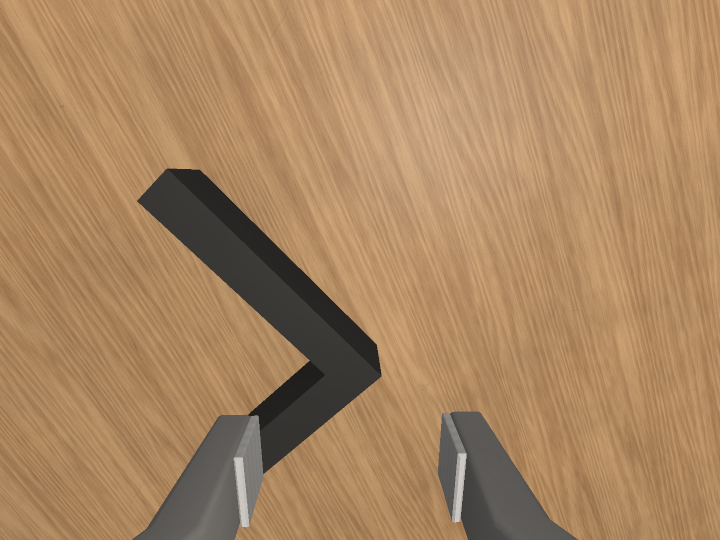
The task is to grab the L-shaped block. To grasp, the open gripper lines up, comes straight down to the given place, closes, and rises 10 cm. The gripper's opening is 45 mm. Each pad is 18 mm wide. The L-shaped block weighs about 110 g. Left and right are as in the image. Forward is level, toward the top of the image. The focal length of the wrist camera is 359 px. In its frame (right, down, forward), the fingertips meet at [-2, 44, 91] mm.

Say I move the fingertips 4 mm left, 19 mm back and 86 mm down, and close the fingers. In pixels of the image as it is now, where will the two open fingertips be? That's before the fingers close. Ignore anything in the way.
[298, 352] and [388, 351]

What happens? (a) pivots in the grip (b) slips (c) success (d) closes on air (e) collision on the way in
c

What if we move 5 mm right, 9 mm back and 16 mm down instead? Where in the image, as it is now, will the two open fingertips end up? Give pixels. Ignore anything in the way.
[291, 432] and [440, 430]

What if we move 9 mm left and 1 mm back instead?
[226, 450] and [405, 446]
